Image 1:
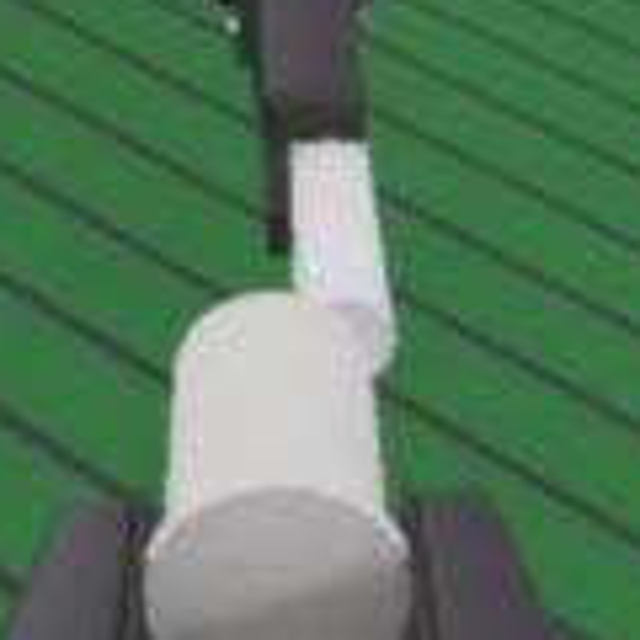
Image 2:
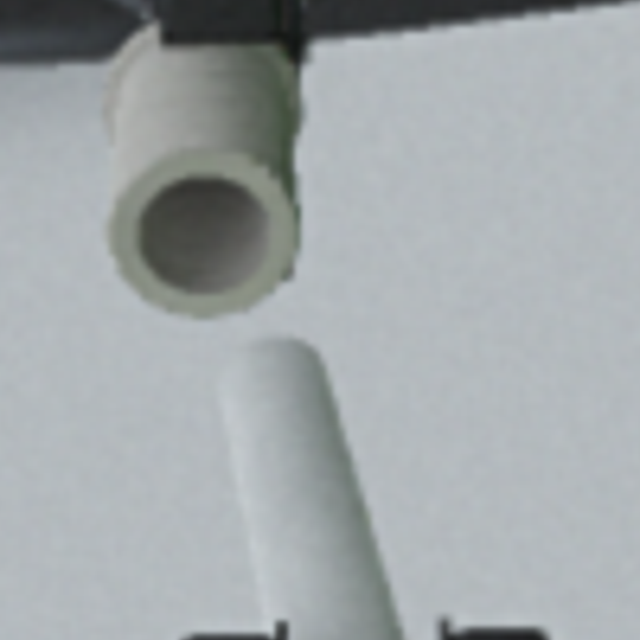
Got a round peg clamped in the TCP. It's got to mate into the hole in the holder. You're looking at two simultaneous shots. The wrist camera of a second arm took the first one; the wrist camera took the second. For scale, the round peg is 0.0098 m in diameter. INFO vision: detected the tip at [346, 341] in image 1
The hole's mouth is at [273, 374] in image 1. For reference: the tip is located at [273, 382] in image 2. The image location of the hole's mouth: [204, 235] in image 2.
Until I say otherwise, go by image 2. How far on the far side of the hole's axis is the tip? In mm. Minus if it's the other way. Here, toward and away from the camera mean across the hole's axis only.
7.7

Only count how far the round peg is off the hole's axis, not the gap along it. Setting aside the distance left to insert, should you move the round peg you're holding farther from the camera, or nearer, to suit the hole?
Nearer

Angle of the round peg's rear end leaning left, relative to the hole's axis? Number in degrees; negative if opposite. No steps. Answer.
-5

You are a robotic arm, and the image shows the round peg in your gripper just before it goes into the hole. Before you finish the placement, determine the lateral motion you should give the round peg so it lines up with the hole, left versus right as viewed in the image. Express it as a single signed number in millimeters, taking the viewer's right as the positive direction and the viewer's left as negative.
-5.8 mm

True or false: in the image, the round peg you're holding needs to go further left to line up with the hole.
True
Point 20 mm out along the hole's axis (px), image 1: [270, 267]
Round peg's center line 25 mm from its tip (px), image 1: [337, 242]
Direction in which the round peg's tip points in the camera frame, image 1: [0.03, 0.32, -0.95]
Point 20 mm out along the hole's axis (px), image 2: [205, 340]
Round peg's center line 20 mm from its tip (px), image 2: [304, 507]
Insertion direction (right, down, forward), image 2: [-0.10, -0.42, 0.90]
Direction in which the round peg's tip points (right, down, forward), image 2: [-0.19, -0.41, 0.89]
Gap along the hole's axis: 14.6 mm
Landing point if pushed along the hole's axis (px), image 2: [268, 305]
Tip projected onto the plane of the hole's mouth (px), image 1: [354, 422]

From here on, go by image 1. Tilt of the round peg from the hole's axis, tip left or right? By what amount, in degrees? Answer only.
0°
